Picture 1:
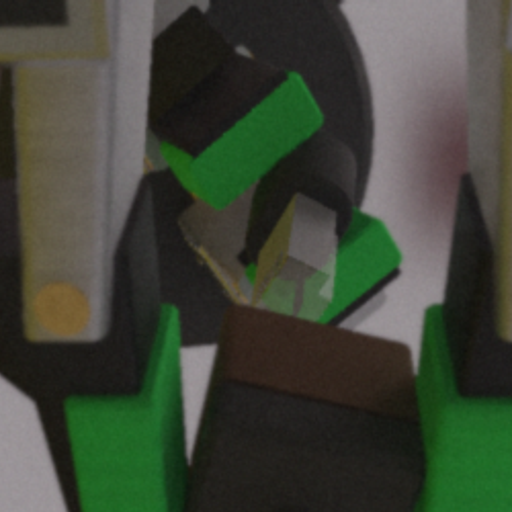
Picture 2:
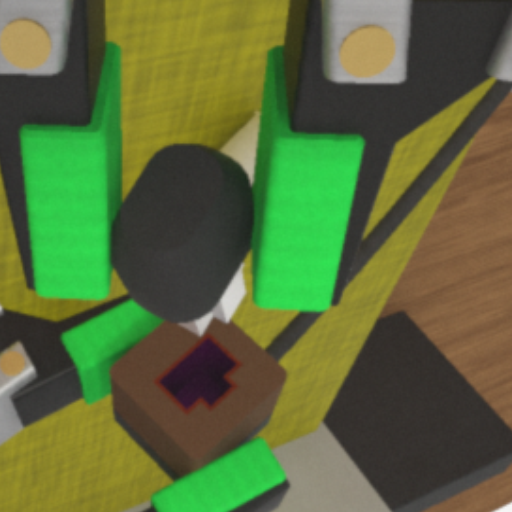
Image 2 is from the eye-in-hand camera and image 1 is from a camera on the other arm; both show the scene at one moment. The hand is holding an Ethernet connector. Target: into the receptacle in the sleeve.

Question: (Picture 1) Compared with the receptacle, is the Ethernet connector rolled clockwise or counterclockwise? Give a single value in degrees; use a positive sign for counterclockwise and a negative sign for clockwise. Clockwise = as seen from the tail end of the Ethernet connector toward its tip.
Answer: 14
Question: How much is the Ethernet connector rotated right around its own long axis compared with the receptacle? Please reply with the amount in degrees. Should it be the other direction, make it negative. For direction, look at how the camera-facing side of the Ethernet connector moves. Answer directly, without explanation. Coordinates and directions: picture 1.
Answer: 14
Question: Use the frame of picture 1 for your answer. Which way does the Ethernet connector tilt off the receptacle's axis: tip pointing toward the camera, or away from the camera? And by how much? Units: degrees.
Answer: Away, 13 degrees
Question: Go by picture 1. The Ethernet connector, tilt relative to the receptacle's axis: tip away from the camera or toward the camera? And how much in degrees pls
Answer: Away, 13 degrees
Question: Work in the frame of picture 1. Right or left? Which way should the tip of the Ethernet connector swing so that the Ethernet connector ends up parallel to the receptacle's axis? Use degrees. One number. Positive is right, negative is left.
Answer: 4
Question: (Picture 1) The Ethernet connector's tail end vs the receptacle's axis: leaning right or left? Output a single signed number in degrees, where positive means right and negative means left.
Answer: 4
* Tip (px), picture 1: [288, 297]
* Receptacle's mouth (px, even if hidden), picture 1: [295, 408]
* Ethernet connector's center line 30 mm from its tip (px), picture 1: [305, 174]
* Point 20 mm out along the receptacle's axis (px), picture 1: [297, 328]
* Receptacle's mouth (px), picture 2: [197, 373]
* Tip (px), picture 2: [201, 290]
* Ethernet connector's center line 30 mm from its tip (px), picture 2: [174, 206]
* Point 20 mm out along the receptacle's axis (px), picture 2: [205, 322]
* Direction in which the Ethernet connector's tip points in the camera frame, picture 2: [0.21, 0.26, 0.94]
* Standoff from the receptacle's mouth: 28.5 mm
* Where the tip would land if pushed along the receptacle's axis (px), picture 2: [191, 367]
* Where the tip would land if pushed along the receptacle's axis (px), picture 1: [284, 405]
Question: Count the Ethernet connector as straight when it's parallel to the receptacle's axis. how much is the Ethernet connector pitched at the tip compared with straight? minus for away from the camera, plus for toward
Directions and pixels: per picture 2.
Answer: -11°
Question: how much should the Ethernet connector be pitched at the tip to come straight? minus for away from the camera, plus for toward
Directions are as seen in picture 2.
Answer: +11°
